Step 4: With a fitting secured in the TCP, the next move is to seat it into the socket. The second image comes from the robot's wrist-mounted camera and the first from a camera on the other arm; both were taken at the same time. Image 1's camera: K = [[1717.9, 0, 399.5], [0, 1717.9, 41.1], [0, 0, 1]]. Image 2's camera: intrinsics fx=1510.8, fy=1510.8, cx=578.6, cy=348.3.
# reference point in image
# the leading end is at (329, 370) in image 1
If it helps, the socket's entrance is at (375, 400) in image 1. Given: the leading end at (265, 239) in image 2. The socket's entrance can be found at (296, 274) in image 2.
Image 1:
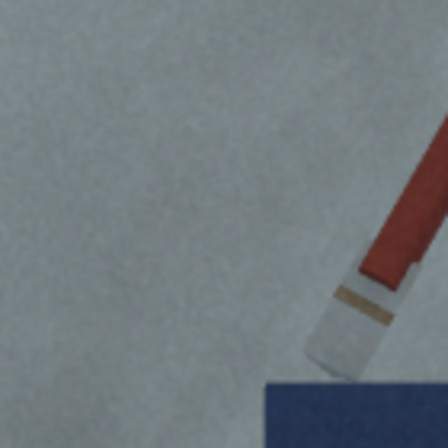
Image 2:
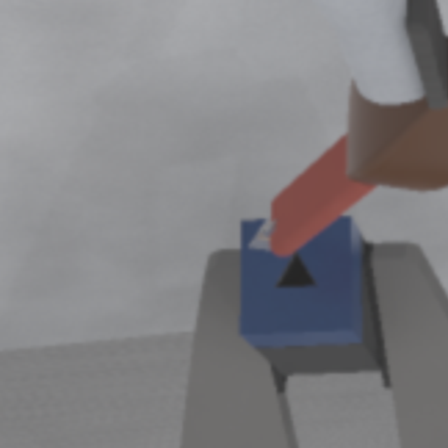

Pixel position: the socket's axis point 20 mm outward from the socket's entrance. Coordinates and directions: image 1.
(376, 156)

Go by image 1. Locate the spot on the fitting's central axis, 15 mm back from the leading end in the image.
(418, 214)

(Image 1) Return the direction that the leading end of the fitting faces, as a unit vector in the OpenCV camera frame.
[-0.49, 0.82, -0.31]

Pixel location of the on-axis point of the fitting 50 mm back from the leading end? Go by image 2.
(395, 131)

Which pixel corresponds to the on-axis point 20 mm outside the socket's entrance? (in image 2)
(267, 237)

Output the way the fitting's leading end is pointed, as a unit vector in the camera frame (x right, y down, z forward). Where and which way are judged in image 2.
[-0.48, 0.19, 0.86]

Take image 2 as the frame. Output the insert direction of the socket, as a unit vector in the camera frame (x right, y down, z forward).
[0.01, 0.20, 0.98]

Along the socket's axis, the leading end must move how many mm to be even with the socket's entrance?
3.1 mm

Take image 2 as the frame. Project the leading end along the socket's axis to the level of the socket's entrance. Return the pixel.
(270, 245)

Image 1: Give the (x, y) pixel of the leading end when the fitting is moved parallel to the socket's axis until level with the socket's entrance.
(329, 409)

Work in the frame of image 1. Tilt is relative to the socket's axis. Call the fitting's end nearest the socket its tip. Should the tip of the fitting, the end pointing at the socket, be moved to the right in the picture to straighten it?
Yes

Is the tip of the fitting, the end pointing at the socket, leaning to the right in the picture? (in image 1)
No

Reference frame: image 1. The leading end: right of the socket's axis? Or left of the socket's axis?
left

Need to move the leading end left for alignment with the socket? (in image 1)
no

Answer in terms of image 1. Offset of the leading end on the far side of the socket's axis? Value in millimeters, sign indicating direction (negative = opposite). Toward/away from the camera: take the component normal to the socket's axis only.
4.6

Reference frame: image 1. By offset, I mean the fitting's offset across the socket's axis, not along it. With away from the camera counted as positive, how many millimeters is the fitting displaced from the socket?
4.6 mm

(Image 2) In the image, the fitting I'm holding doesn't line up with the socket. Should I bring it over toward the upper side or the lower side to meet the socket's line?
lower
